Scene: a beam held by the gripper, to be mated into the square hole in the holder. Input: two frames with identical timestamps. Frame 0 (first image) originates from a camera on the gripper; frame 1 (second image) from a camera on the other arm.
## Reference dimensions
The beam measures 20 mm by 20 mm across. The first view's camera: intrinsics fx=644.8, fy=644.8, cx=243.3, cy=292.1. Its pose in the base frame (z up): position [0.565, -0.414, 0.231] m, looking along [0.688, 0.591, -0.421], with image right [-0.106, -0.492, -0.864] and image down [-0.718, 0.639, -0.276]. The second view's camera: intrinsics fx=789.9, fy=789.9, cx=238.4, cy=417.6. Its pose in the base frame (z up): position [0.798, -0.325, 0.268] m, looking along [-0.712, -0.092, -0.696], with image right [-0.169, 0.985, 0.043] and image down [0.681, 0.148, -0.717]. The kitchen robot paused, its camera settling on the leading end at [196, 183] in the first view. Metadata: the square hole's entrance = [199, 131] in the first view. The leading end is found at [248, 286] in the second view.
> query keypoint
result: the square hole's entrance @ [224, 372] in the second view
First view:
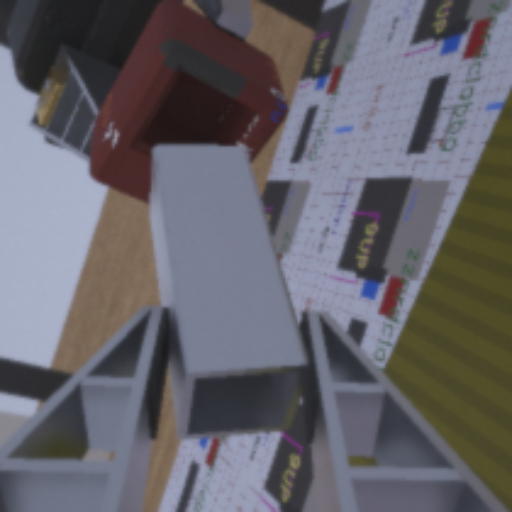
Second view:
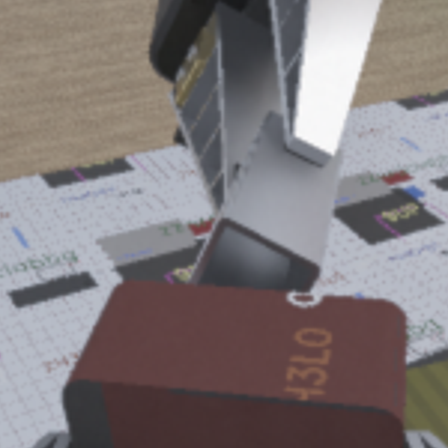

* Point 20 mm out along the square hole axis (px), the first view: [204, 179]
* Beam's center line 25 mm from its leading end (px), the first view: [213, 265]
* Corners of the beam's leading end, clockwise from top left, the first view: [152, 144], [247, 146], [235, 217], [149, 218]
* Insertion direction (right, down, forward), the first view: [-0.10, -0.72, 0.69]
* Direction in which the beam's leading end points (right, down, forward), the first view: [-0.18, -0.74, 0.65]
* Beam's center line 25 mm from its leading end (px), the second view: [268, 225]
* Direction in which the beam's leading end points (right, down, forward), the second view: [-0.17, 0.62, -0.77]
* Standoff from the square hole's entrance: 22.1 mm
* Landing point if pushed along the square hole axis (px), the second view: [226, 364]
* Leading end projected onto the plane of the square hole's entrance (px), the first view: [192, 129]
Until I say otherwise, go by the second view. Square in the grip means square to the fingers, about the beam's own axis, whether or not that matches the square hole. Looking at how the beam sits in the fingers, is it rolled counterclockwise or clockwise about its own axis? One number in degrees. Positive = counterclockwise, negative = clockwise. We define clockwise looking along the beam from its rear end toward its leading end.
-7
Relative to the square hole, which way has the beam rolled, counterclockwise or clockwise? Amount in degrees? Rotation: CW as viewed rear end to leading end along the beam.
Counterclockwise, 26°
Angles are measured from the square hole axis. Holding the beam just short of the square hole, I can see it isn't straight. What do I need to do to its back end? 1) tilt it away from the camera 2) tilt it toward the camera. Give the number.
2
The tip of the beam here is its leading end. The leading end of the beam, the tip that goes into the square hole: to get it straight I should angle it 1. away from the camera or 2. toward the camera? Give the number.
1
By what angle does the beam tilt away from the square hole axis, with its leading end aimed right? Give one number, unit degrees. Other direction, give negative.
-1
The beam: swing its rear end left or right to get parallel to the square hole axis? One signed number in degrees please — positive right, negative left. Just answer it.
-1
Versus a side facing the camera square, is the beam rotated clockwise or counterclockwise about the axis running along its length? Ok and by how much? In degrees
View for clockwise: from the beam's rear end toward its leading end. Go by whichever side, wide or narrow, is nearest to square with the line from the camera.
Counterclockwise, 10°
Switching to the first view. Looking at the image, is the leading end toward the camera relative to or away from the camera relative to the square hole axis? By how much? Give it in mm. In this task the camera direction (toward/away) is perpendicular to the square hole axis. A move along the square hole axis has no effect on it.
Toward, 0.7 mm
